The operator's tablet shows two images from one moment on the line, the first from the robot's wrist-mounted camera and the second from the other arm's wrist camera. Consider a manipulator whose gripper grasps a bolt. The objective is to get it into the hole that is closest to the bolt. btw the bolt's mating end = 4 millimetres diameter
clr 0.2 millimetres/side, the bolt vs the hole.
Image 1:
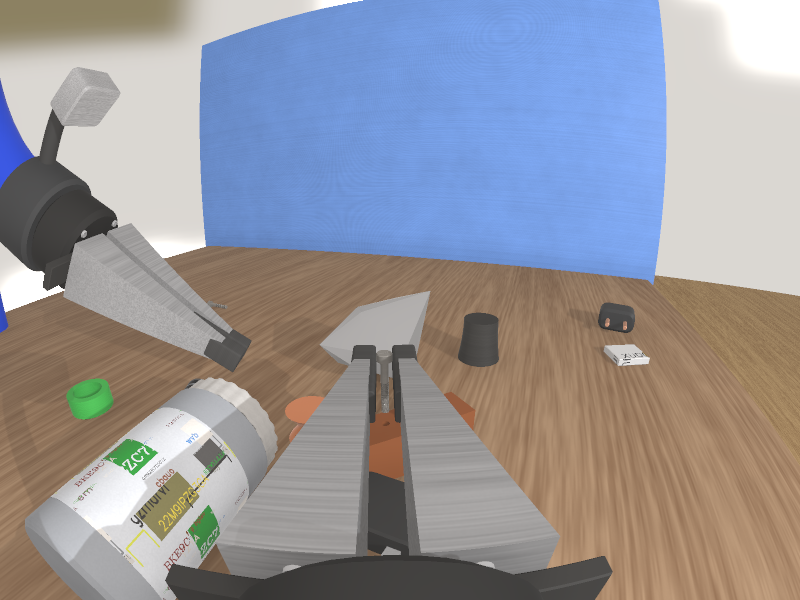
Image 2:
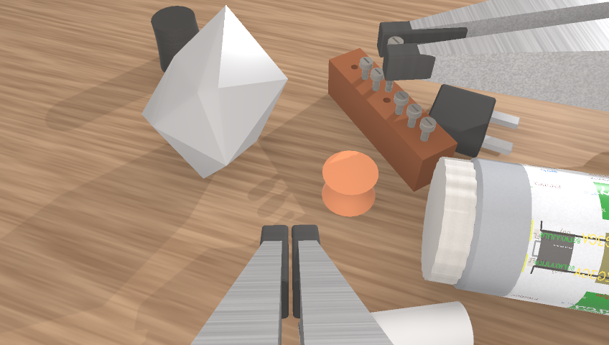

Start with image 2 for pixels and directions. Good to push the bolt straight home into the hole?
Yes. It's lined up and straight, so slide it straight in.

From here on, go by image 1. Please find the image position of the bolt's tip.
[385, 411]

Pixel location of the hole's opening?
[385, 423]

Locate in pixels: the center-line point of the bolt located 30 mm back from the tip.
[384, 357]

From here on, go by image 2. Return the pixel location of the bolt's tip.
[388, 89]

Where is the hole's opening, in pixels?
[386, 100]

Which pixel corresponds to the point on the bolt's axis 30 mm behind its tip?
[395, 44]

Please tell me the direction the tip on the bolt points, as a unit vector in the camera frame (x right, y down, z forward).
[0.03, 0.61, 0.79]

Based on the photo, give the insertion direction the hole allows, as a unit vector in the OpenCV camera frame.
[0.02, 0.61, 0.79]

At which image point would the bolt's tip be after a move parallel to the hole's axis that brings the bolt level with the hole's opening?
[386, 100]

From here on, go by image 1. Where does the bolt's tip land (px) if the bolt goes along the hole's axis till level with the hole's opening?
[385, 423]
